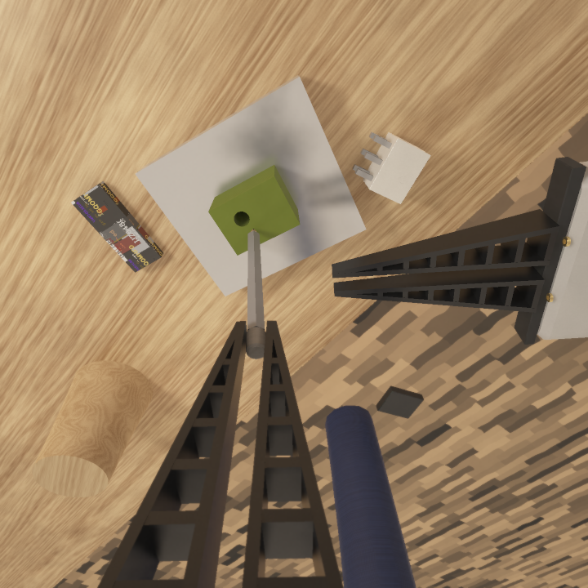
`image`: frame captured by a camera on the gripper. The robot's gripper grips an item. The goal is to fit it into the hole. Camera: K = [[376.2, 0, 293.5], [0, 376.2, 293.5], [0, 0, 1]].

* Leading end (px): (253, 229)
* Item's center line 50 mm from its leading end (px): (254, 265)
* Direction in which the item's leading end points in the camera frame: [-0.10, -0.54, 0.83]
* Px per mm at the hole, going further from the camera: 1.4
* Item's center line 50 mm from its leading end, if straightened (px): (248, 264)
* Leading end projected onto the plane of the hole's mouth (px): (253, 229)

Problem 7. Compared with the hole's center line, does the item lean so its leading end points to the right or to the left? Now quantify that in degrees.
Left, 4°

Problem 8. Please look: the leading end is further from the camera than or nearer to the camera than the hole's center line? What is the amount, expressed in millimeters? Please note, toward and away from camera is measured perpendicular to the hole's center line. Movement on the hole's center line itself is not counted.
Further, 5.4 mm

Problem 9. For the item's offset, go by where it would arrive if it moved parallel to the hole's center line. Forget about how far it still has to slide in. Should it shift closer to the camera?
Yes
